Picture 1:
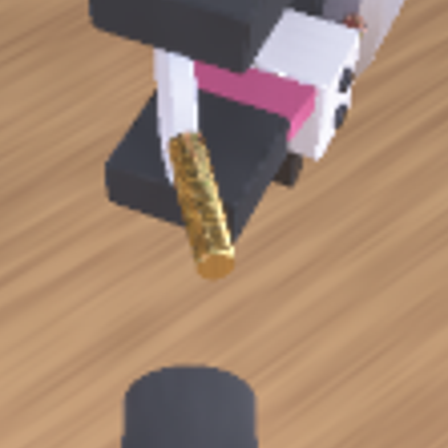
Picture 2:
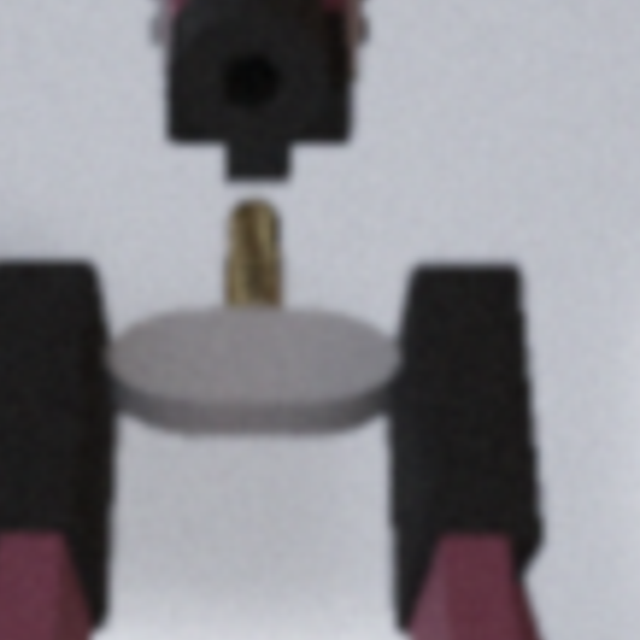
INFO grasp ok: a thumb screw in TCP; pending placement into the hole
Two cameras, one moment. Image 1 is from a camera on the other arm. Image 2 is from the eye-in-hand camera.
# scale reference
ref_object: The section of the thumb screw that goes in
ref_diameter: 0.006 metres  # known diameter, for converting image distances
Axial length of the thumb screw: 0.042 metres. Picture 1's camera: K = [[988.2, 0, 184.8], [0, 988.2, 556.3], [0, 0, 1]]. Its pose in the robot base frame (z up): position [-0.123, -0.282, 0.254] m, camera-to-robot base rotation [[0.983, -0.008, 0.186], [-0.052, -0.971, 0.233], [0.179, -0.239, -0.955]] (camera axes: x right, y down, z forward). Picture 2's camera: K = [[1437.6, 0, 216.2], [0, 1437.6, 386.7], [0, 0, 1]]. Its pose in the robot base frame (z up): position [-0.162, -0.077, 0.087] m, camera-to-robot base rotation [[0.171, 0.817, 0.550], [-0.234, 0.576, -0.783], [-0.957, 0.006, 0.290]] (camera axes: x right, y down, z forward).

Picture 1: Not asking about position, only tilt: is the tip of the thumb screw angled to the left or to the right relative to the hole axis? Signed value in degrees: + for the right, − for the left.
11

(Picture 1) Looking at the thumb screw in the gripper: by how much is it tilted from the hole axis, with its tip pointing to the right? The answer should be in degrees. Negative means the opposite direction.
11

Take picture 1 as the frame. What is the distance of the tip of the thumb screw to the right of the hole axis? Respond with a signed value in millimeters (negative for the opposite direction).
4

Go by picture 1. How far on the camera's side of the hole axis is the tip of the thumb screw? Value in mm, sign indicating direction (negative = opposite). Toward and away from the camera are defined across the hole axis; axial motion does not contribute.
0
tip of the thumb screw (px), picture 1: (216, 266)
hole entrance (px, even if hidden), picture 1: (189, 405)
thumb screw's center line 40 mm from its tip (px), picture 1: (169, 78)
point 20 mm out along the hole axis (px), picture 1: (190, 287)
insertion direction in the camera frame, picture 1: [-0.01, 0.90, -0.43]
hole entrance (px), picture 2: (252, 82)
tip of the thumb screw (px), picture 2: (254, 220)
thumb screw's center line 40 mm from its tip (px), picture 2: (252, 407)
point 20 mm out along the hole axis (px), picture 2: (251, 170)
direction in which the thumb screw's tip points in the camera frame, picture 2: [0.03, -0.49, 0.87]
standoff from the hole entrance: 24 mm
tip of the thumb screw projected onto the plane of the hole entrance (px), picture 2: (255, 109)
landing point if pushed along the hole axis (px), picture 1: (217, 406)

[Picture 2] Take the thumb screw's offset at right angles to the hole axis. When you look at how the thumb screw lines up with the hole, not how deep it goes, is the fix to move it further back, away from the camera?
No
